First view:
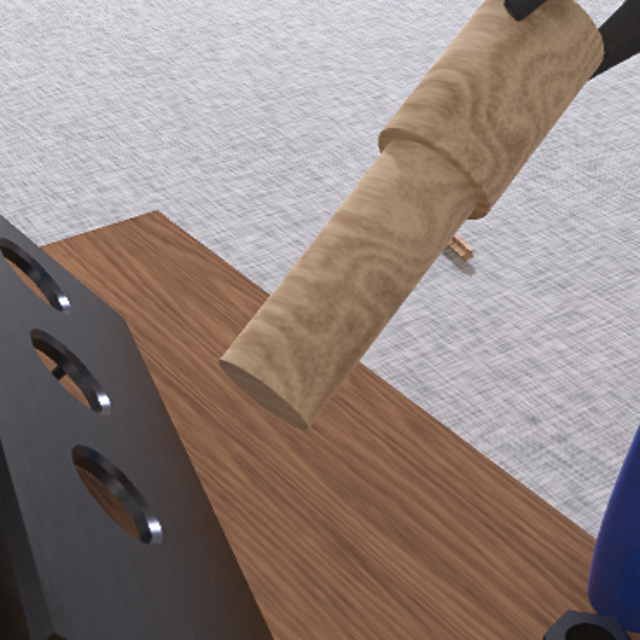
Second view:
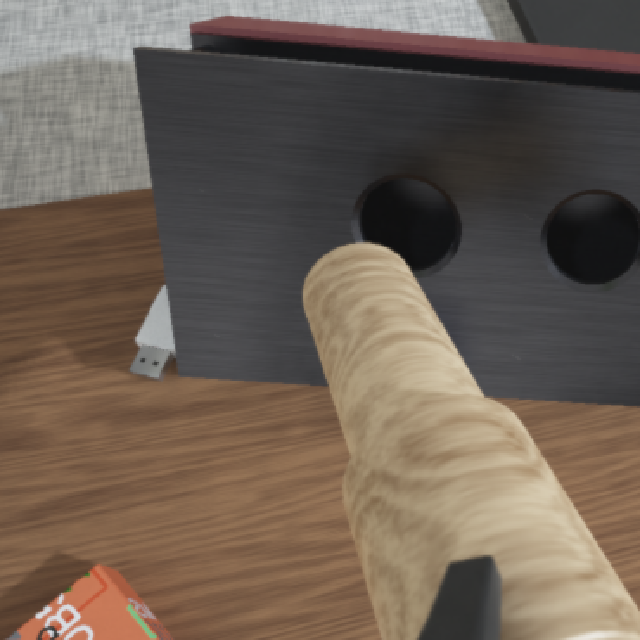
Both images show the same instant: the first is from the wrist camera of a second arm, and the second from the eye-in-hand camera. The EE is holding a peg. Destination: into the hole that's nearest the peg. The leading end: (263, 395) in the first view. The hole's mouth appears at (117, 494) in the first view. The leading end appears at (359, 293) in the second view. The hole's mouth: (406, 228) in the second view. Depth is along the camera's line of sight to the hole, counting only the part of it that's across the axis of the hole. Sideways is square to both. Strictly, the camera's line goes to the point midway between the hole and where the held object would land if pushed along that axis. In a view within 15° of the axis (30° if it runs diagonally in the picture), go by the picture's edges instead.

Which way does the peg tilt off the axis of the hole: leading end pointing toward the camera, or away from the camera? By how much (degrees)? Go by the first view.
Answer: 20 degrees toward

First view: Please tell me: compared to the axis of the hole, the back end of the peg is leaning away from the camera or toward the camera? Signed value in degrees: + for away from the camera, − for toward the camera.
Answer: 20

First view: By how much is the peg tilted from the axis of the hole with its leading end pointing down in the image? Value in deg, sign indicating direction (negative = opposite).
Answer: 11

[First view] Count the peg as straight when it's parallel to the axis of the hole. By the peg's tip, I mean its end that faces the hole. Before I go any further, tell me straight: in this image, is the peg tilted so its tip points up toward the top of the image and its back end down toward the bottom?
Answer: No

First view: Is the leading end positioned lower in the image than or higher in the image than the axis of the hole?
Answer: lower

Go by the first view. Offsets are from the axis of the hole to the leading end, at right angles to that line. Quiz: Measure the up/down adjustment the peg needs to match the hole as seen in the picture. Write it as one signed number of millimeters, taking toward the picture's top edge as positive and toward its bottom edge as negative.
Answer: +5.6 mm

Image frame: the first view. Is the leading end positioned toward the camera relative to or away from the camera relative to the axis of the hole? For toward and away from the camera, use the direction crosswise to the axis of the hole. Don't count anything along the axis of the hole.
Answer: toward
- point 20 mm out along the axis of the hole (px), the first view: (171, 447)
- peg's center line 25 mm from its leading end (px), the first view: (319, 322)
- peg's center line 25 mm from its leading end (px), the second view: (380, 339)
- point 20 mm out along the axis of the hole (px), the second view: (397, 249)
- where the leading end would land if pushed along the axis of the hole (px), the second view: (389, 234)
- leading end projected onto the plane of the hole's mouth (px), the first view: (129, 512)

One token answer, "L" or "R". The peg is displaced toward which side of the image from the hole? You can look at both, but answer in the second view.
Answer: L

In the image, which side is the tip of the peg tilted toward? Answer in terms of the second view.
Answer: Left

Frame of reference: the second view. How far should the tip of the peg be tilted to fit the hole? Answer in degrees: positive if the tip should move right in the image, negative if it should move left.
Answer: +22°

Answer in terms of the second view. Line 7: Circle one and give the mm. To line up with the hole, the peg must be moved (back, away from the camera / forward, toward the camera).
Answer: Forward, toward the camera, 4.7 mm

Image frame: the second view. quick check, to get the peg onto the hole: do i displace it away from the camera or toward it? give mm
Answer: toward the camera, 4.7 mm
